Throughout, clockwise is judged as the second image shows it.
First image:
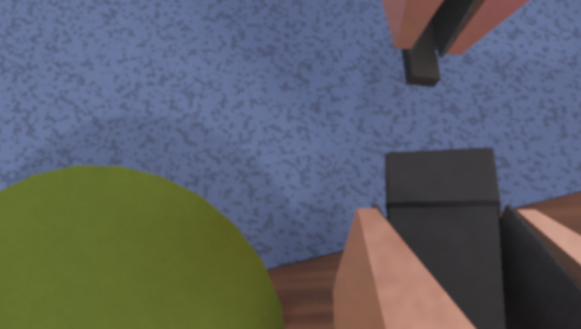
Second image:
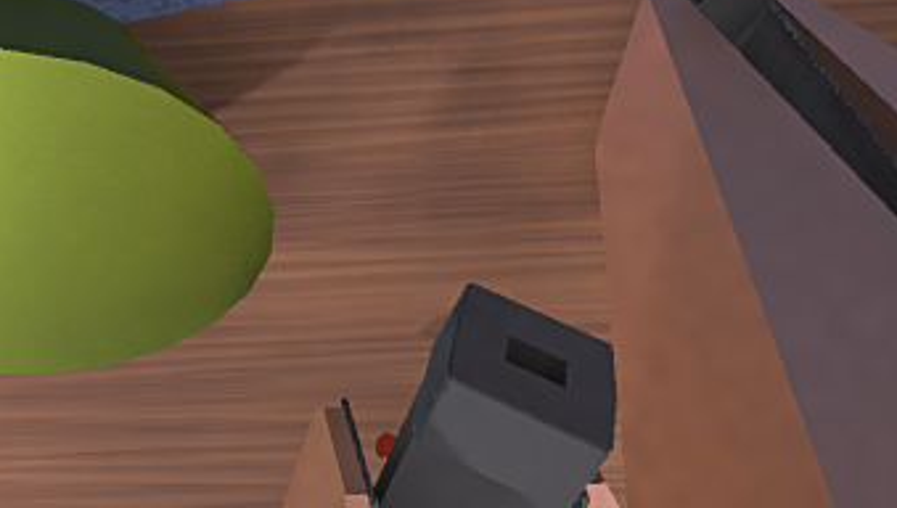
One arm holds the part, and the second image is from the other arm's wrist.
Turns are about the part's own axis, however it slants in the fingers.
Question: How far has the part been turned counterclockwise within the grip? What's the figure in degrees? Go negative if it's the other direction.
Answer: -24
